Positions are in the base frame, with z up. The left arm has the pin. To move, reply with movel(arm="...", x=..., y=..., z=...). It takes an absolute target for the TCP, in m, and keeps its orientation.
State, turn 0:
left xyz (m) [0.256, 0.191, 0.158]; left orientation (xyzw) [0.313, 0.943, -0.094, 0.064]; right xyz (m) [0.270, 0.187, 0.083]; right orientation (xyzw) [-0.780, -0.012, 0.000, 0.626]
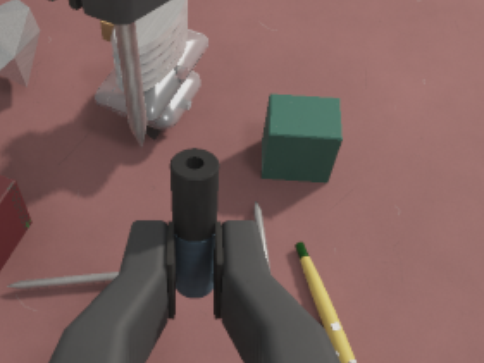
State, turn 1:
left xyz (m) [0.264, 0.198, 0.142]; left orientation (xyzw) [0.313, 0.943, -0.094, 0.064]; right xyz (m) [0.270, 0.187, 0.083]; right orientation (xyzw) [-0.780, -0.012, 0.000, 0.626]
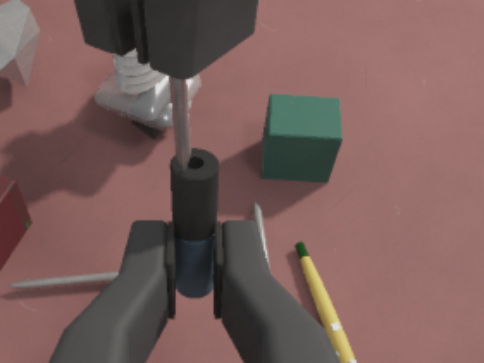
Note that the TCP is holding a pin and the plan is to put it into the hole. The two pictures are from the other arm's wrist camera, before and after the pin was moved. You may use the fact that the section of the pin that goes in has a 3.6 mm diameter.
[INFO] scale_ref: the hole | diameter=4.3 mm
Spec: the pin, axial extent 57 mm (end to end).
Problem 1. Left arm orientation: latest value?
[0.313, 0.943, -0.094, 0.064]

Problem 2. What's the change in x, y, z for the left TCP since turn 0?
[0.008, 0.007, -0.016]

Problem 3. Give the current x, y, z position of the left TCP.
[0.264, 0.198, 0.142]

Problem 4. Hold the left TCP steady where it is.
movel(arm="left", x=0.264, y=0.198, z=0.142)
